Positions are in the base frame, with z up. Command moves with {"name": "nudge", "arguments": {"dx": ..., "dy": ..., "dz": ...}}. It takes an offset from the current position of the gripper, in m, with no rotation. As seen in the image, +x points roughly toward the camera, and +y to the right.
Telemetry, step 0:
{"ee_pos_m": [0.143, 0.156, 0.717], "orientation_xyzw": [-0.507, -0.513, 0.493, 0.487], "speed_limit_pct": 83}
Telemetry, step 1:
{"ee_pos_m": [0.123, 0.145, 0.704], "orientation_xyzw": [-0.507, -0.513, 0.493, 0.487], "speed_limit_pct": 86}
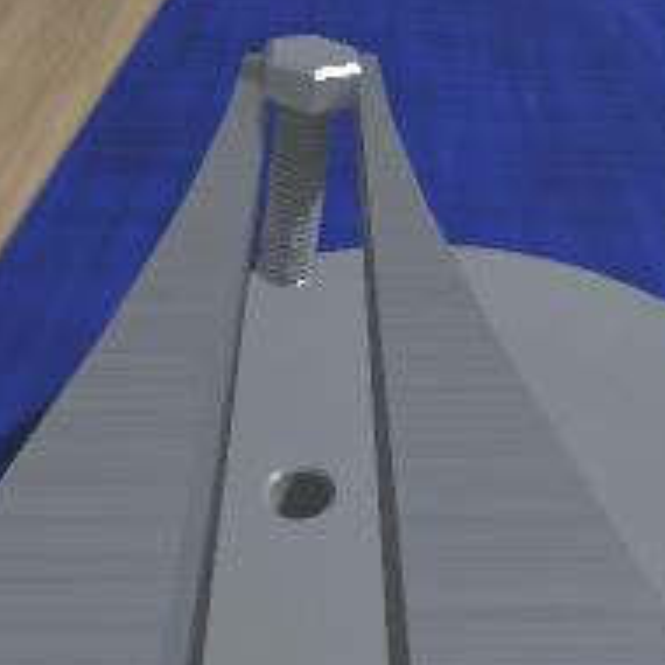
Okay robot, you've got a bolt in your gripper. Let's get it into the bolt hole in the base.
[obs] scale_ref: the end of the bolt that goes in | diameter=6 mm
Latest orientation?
[-0.507, -0.513, 0.493, 0.487]
